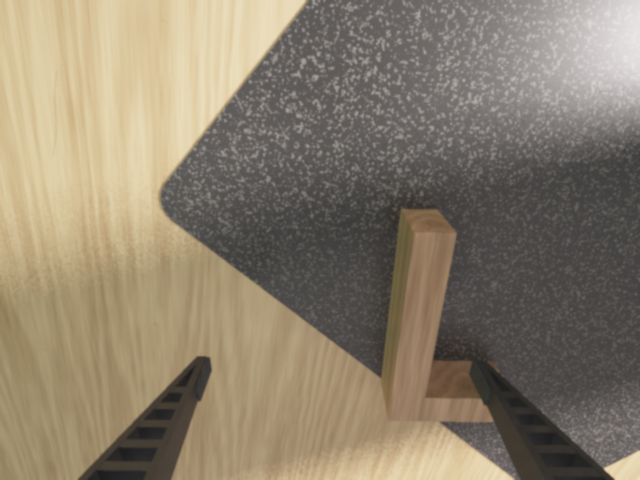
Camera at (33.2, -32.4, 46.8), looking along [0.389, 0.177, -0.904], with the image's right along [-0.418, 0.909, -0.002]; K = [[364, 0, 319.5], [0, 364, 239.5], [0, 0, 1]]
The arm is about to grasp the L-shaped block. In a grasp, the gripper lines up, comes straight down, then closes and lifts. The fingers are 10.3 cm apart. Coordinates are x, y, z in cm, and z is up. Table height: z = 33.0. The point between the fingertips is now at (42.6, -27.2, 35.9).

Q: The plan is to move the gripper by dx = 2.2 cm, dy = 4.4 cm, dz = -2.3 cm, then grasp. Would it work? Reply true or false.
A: false

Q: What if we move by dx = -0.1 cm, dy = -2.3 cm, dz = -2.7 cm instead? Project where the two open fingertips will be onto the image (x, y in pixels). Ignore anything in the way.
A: (178, 301) and (406, 305)

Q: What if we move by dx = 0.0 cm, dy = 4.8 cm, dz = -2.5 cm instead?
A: (320, 357) and (533, 360)
